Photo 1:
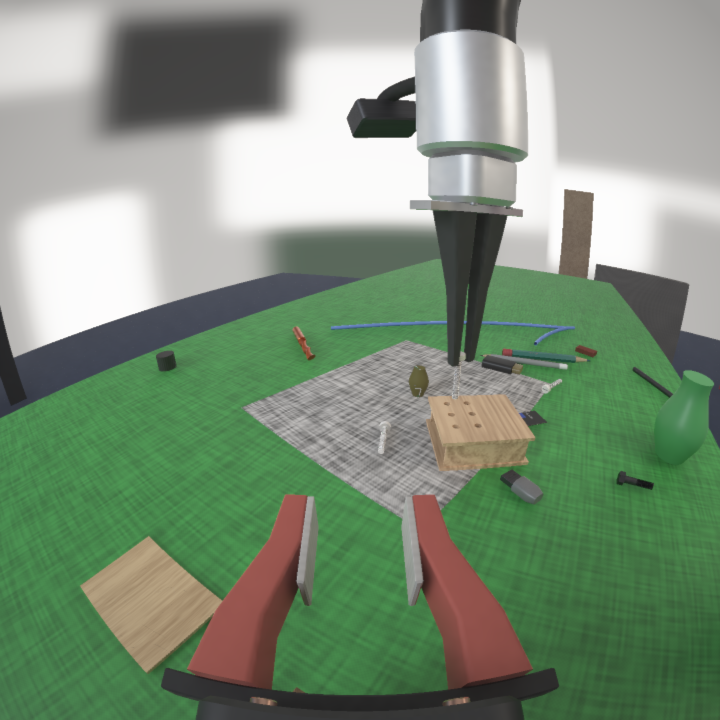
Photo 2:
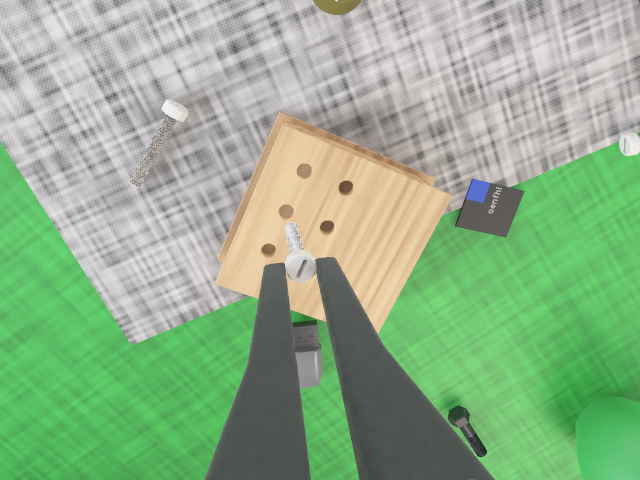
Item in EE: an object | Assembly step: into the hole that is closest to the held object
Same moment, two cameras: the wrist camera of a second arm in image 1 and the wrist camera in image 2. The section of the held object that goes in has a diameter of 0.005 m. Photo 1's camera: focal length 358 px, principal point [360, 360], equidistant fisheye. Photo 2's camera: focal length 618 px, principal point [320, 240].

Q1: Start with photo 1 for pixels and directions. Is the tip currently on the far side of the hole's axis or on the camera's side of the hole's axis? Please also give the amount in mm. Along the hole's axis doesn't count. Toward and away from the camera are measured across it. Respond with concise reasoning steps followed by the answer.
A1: Photo 1: tip at [454, 398], hole at [451, 414]
Photo 2: tip at [291, 228], hole at [286, 211]
Let g be the gap along the axis, d the offset away from photo 1's camera, and s the offset to the right in photo 1
s ≈ 1.2 mm
In photo 1 it looks 12.6 mm out along the axis: 0.86 g + 0.51 d = 12.6
In photo 2 it looks 6.1 mm out along the axis: 0.35 g - 0.61 d + 0.71 s = 6.1
Solving: g = 14.7 mm, d = -0.1 mm
=> 0.1 mm to the camera's side
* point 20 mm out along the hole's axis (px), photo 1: [454, 391]
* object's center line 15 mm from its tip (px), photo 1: [456, 380]
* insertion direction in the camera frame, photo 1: [0.01, 0.92, 0.39]
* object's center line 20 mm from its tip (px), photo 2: [296, 248]
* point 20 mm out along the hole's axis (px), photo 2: [290, 231]
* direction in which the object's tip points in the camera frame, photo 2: [-0.13, -0.36, 0.93]
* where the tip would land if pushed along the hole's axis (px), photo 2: [288, 214]
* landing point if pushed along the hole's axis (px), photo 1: [452, 414]

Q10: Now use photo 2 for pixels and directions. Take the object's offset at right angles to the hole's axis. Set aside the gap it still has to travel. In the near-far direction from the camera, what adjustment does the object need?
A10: Move it nearer the camera.

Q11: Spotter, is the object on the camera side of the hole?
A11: No
